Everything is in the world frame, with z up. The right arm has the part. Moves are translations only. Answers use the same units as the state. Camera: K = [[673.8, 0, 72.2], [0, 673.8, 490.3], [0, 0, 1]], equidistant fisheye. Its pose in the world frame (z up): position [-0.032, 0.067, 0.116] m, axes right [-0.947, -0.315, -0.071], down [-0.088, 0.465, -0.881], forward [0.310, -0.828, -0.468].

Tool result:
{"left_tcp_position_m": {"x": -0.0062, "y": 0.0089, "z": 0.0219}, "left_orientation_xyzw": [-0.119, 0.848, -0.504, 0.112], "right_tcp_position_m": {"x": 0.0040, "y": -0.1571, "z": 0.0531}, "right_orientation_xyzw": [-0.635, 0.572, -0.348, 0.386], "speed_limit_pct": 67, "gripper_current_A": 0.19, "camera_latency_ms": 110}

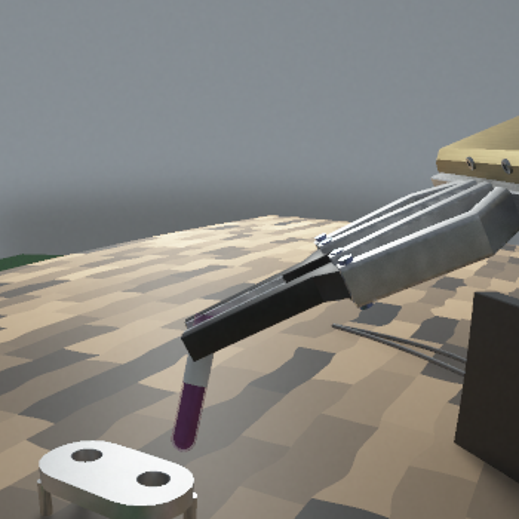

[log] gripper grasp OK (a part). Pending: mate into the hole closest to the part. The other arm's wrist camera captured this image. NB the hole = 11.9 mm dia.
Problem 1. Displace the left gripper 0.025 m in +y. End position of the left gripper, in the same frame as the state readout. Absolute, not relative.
{"x": -0.0062, "y": 0.0339, "z": 0.0219}
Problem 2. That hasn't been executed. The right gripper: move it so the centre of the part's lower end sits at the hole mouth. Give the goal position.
{"x": 0.0131, "y": -0.1523, "z": 0.0437}
